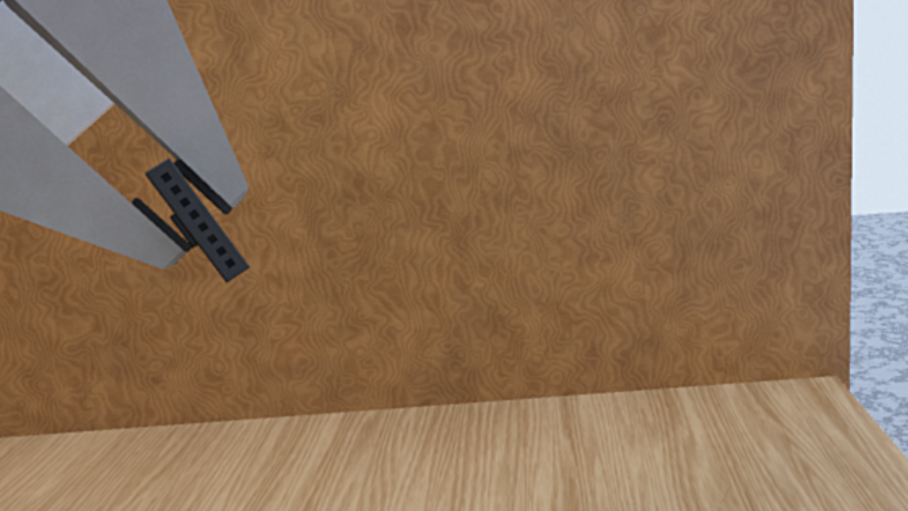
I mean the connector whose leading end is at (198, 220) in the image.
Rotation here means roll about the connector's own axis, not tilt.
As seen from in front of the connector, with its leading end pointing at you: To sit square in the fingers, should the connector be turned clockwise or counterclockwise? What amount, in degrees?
counterclockwise, 11°
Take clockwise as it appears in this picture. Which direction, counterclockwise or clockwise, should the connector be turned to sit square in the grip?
counterclockwise
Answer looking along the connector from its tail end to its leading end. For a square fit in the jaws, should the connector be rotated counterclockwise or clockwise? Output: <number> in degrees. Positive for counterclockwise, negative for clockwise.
-11
